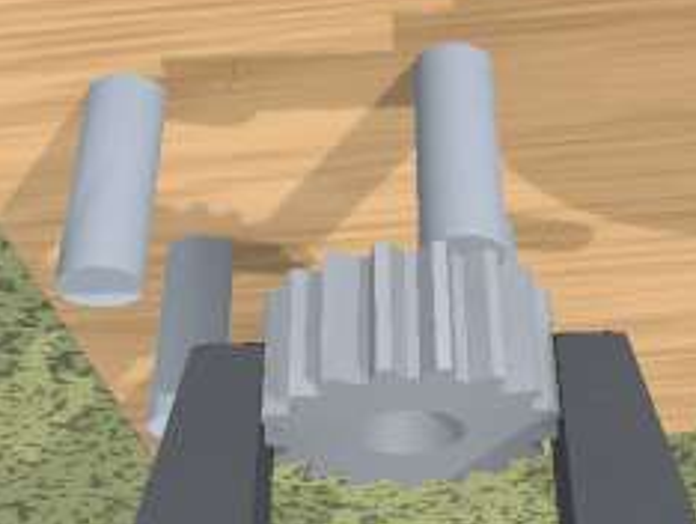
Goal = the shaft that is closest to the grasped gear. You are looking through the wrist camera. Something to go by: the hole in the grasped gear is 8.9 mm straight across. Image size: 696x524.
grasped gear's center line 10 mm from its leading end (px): [410, 430]
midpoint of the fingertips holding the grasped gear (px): [410, 363]
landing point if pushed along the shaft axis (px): [405, 212]
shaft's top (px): [463, 257]
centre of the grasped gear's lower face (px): [407, 310]
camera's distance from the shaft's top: 13.4 cm
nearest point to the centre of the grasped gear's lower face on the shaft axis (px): [468, 352]
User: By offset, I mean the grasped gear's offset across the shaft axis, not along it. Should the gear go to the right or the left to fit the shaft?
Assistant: It should go to the right.
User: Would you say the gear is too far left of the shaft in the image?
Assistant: Yes
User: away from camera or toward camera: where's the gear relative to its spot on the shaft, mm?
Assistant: toward camera, 8.8 mm
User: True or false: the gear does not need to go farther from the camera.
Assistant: False
